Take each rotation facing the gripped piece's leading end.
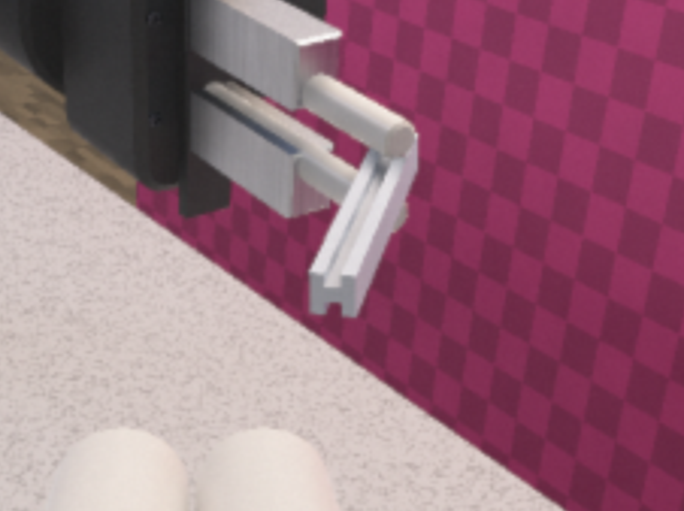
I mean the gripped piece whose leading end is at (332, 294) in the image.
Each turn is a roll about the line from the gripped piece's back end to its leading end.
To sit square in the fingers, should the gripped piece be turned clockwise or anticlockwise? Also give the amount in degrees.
4 degrees clockwise
